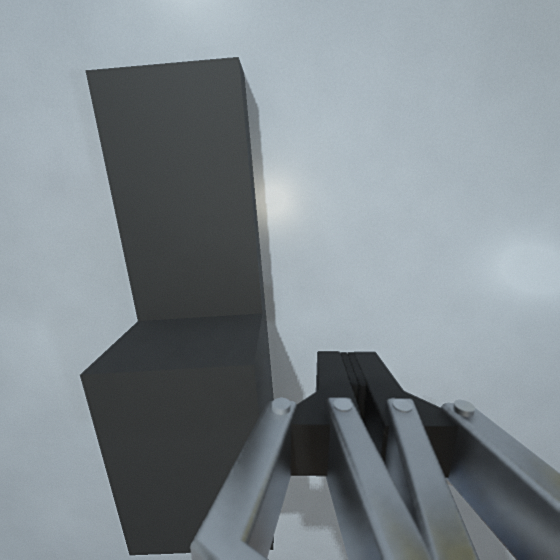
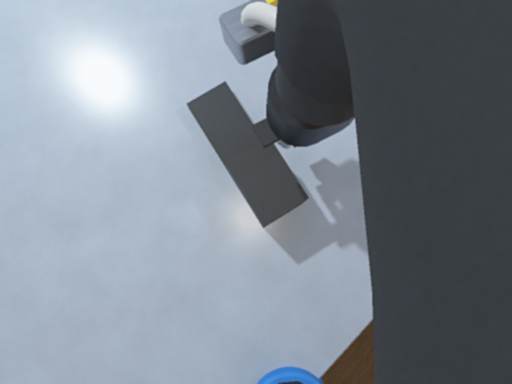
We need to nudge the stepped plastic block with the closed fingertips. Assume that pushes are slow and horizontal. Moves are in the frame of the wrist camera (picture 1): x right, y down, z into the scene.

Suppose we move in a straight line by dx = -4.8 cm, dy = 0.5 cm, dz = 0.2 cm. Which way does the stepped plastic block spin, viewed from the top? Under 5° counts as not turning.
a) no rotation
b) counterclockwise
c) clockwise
a

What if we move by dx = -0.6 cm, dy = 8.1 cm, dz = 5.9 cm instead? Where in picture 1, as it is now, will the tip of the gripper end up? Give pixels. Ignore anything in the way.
(311, 492)

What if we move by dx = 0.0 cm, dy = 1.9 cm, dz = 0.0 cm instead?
(345, 425)
